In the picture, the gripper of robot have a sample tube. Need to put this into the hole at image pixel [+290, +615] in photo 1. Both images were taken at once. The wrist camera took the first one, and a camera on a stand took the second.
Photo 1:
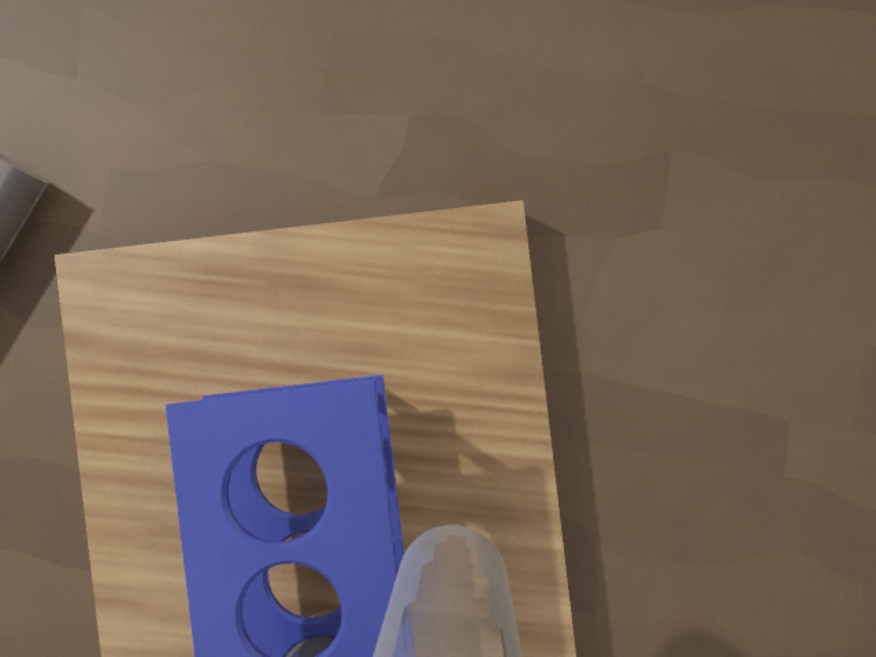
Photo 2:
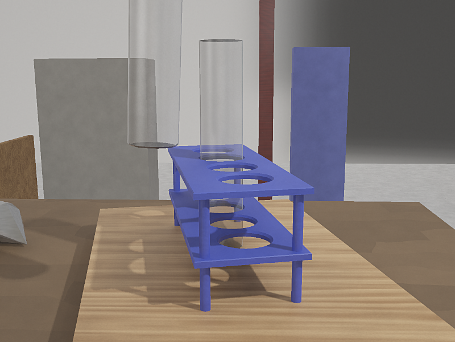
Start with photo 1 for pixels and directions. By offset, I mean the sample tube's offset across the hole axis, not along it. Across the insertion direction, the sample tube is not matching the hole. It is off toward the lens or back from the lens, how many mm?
Toward the lens, 24 mm.
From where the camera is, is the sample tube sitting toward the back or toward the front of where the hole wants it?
front
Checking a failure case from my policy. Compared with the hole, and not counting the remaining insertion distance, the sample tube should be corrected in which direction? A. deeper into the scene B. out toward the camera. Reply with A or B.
A
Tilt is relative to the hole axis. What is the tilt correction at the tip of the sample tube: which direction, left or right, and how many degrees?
Left, 3°
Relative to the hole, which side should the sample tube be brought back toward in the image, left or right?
Left
